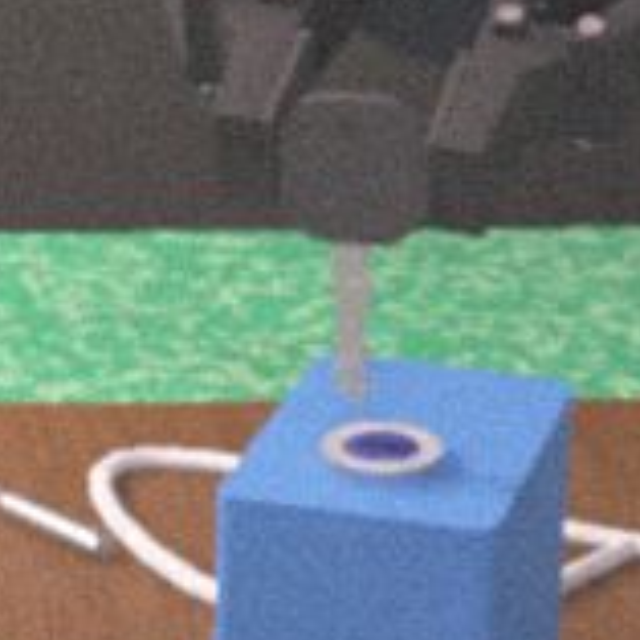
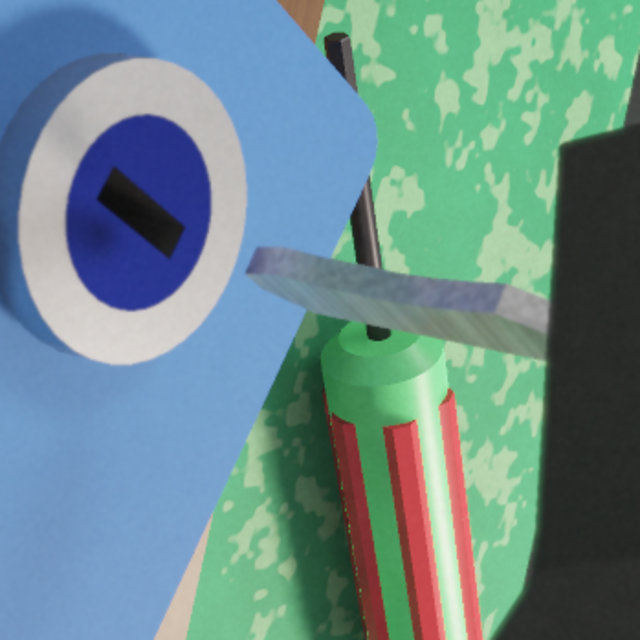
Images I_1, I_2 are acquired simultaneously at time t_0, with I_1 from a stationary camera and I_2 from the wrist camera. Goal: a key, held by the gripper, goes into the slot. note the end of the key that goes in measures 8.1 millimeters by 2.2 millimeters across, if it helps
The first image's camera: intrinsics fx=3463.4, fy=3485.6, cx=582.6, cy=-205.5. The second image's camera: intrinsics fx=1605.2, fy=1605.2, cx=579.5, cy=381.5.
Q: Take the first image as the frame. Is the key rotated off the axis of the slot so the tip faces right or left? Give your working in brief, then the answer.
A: Tip at (358, 401)
50 mm back along its center line: (353, 135)
If it were straight, that would be at (368, 133)
The difference has a component of 15.0 px left
At about 5.68 px/mm, that's 15.0 / 5.68 = 2.6 mm
Its back end leans asin(2.6 / 50) = 3° that way, so its tip points right
=> Right

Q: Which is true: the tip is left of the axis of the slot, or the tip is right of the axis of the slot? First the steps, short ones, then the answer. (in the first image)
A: Tip at (358, 401), slot at (381, 446)
Gap along the axis ≈ 7.8 mm
Pushed straight in, it lands at (357, 442)
Its miss has a component of 24.7 px left
Scale that way ≈ 5.57 px/mm
Offset = 24.7 / 5.57 = 4.4 mm
=> Left

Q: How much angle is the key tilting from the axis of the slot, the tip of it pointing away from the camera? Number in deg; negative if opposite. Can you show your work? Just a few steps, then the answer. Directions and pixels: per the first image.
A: If it were straight, the key would be seen about 68° from end-on
It's seen about 67° from end-on
Its back end leans 68 - 67 = 1° towards the camera, so its tip points away from the camera
=> 1

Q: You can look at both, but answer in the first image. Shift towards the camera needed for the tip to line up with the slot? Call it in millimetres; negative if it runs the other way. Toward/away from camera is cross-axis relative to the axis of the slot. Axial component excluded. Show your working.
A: The first image: tip at (358, 401), slot at (381, 446)
The second image: tip at (259, 267), slot at (142, 213)
Let g be the gap along the axis, d the offset away from the first image's camera, and s the offset to the right in the first image
s ≈ -4.4 mm
In the first image it looks 7.8 mm out along the axis: 0.92 g + 0.39 d = 7.8
In the second image it looks 2.1 mm across the axis (down is positive): 0.99 d - 0.13 s = 2.1
Solving: g = 7.8 mm, d = 1.5 mm
=> 1.5
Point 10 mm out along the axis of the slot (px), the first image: (383, 393)
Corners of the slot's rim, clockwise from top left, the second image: (113, 165), (185, 227), (169, 259), (95, 199)
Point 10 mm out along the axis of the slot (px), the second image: (249, 235)
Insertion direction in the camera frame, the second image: [-0.86, -0.20, 0.47]
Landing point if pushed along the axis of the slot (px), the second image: (177, 250)

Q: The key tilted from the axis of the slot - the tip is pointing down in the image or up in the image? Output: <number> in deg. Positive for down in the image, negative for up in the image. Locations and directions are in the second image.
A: 1
